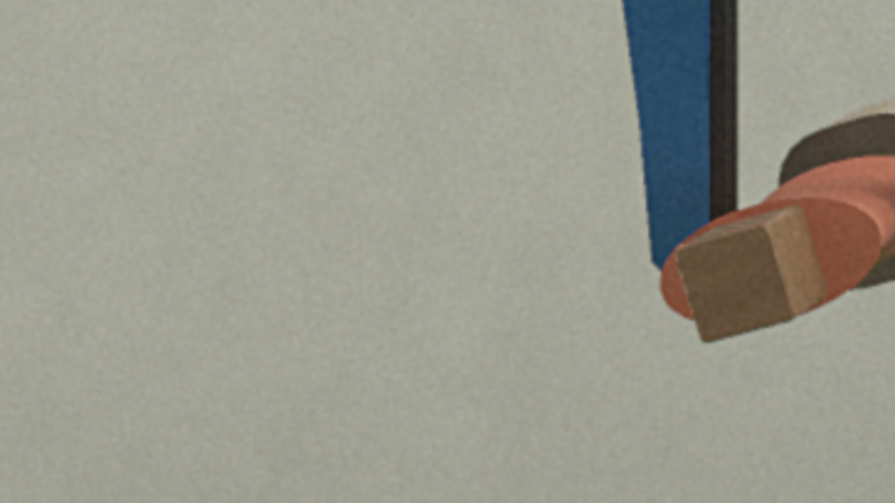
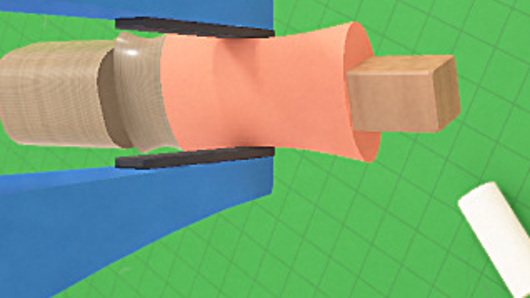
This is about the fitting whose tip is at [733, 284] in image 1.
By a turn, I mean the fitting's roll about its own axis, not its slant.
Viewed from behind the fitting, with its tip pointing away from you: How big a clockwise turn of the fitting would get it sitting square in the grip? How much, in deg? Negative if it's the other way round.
-17
